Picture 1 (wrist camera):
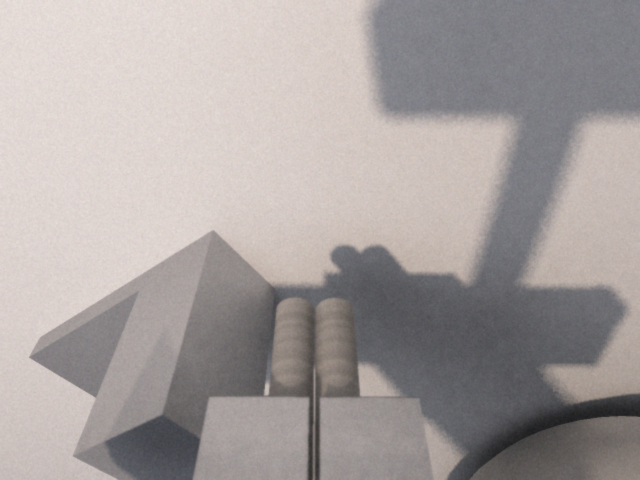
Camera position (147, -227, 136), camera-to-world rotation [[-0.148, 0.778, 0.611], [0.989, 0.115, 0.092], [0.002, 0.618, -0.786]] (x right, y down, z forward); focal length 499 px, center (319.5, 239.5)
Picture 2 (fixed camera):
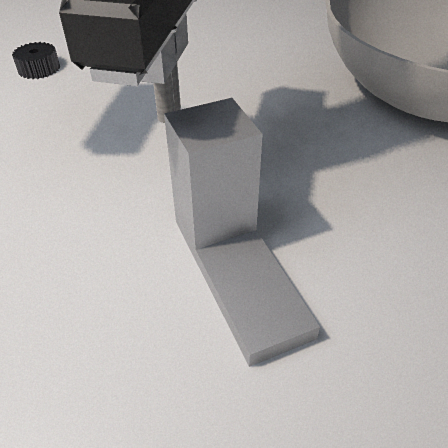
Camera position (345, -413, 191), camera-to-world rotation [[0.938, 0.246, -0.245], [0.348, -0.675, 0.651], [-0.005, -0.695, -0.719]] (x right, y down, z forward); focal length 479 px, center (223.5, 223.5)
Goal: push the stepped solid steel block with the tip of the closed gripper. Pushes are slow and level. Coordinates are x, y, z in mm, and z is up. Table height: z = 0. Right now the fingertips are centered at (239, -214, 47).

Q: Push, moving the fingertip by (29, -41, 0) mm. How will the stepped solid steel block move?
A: It slides, and turns counterclockwise by about 20° (seen from above).
